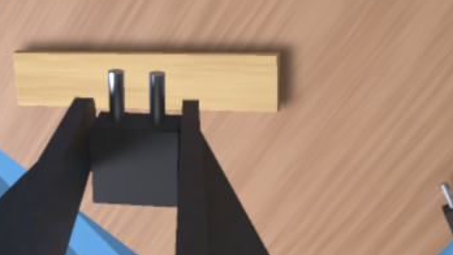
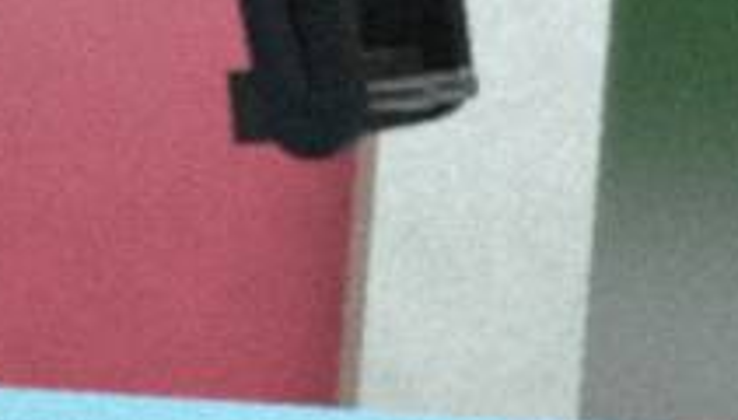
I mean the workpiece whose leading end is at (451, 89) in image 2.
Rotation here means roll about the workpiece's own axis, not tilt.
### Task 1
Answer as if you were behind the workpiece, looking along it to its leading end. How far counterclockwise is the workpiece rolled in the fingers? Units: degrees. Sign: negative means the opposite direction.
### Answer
5
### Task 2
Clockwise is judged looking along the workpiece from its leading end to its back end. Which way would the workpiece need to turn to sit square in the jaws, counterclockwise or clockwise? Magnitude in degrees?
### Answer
5° counterclockwise
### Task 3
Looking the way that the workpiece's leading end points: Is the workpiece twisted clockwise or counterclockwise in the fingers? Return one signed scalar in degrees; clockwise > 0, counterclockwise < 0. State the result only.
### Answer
-5
